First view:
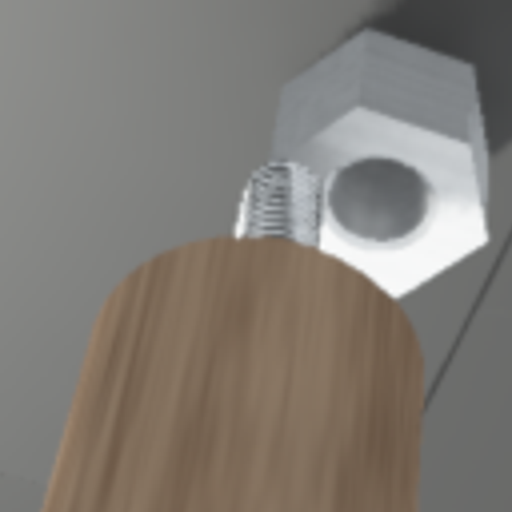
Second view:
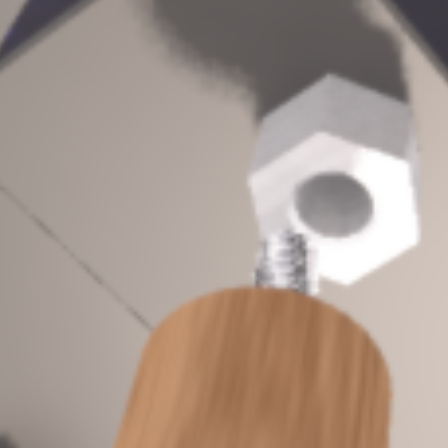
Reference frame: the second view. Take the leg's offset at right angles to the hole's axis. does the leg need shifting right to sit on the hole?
yes
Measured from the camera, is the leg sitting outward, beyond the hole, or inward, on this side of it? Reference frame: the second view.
Outward
